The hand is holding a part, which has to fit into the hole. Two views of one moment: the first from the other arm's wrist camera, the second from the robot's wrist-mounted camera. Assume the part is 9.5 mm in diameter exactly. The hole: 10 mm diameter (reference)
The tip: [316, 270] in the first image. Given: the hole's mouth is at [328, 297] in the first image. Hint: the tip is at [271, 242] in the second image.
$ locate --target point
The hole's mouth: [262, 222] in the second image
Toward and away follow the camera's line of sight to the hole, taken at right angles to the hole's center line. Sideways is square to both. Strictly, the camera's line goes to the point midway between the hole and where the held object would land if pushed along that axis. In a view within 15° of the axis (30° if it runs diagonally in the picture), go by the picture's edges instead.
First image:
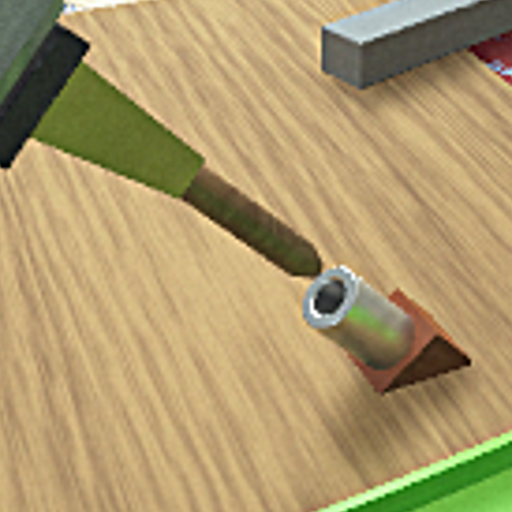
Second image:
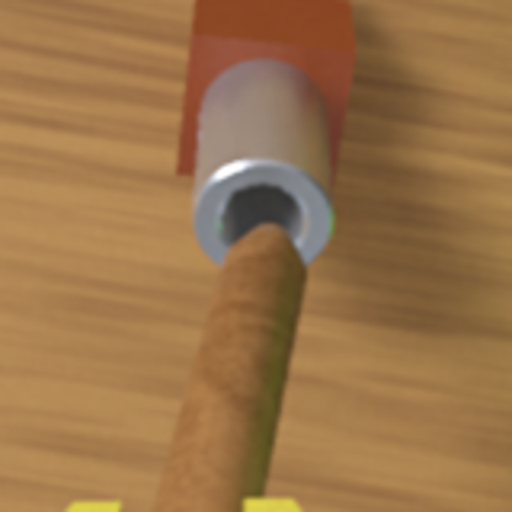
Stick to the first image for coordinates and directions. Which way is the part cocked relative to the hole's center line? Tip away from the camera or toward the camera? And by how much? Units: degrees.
8 degrees toward
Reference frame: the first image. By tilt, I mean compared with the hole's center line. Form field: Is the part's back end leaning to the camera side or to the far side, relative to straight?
The back end leans 8° to the far side.
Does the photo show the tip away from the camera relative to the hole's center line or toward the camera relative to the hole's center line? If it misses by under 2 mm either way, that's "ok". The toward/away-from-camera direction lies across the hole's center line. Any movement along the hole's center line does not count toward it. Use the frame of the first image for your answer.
ok
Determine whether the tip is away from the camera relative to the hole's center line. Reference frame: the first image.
no
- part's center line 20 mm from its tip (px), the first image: [258, 228]
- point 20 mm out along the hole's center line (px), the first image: [277, 261]
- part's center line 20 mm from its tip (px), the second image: [244, 354]
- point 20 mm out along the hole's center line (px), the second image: [261, 325]
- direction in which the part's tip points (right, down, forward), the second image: [0.13, -0.47, 0.87]
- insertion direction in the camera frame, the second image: [-0.01, -0.46, 0.89]
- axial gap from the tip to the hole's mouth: 9.5 mm
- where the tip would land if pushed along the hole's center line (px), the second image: [271, 196]
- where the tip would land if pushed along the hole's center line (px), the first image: [339, 287]
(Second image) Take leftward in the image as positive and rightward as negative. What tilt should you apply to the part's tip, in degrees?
8°
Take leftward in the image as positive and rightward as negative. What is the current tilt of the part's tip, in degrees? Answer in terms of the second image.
-8°
